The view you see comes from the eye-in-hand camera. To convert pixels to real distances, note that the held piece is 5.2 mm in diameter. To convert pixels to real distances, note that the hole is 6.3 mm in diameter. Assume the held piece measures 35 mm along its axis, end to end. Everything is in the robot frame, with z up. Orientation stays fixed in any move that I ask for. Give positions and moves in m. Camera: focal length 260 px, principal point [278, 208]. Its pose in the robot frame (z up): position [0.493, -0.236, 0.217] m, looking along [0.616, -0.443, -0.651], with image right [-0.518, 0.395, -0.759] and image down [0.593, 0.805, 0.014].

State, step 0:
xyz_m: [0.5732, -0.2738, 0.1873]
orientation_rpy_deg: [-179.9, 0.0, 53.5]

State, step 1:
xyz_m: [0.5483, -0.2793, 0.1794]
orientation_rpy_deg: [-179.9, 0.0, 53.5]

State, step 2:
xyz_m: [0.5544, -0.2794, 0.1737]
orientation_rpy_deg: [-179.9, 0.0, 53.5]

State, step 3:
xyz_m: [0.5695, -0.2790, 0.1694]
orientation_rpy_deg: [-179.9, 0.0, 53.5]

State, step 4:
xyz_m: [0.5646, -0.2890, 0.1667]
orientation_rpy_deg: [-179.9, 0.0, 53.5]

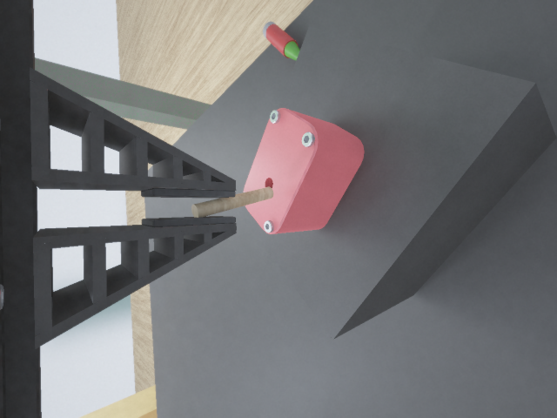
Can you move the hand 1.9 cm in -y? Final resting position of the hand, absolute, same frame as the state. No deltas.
[0.5646, -0.3080, 0.1667]
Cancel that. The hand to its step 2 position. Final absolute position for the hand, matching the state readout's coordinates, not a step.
[0.5544, -0.2794, 0.1737]
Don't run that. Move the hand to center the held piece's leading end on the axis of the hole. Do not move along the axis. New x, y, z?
[0.5689, -0.2979, 0.1667]
